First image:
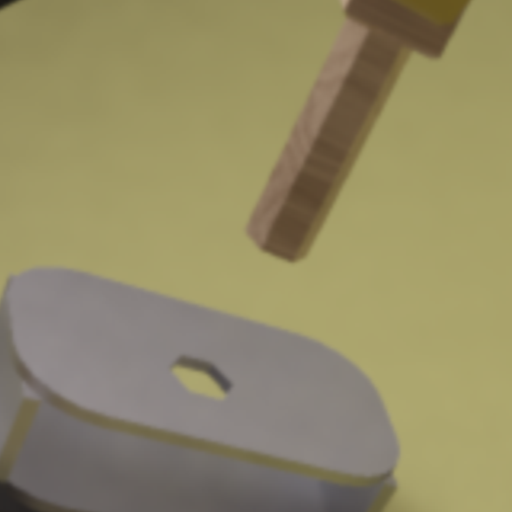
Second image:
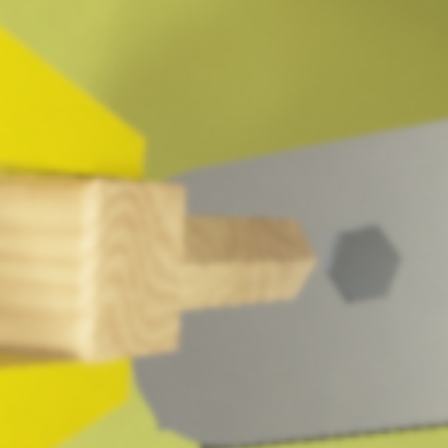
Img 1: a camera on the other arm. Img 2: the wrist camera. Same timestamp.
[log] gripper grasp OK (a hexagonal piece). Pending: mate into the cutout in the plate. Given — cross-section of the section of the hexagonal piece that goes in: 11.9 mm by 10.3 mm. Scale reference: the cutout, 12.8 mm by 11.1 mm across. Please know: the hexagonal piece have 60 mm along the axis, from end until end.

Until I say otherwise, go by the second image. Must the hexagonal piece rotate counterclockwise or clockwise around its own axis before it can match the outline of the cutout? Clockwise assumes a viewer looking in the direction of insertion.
Counterclockwise

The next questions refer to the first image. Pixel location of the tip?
[275, 243]

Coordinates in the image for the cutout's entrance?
[201, 376]

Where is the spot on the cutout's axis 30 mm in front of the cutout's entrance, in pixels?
[270, 242]

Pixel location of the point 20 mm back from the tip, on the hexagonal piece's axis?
[326, 141]

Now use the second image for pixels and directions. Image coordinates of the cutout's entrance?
[362, 263]

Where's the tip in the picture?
[274, 257]

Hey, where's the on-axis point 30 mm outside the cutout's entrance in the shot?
[282, 256]

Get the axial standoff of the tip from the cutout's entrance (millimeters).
30.1 mm

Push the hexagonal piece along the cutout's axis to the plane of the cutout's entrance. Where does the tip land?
[355, 264]

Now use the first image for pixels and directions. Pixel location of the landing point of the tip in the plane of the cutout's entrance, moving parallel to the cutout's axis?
[206, 378]

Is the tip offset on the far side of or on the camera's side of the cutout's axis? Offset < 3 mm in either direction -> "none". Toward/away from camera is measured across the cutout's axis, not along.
none

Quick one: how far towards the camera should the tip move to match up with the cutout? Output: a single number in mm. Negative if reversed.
0.4

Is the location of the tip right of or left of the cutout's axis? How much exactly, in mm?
Right, 0.9 mm

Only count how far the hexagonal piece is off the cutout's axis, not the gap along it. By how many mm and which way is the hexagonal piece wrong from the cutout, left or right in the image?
0.9 mm right
